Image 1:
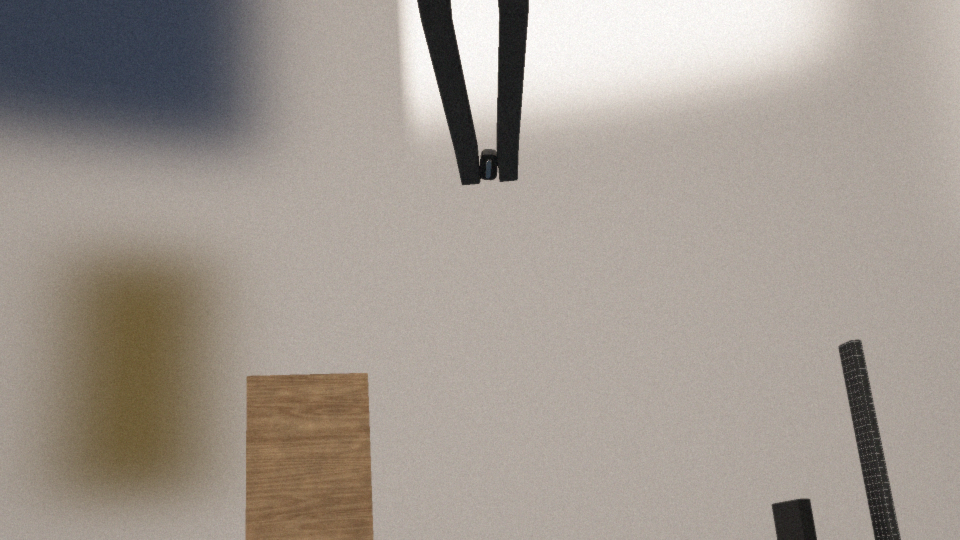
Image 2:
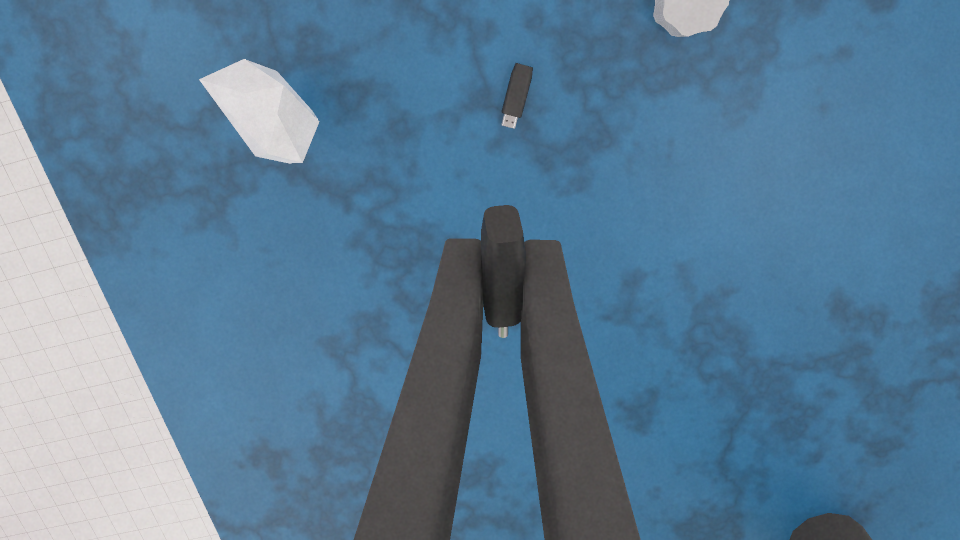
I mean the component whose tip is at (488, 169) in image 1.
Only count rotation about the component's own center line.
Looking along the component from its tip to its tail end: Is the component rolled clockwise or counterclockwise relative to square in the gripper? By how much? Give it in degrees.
clockwise, 9°
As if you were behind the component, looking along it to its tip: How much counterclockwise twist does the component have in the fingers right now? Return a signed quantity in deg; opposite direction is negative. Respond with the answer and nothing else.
9
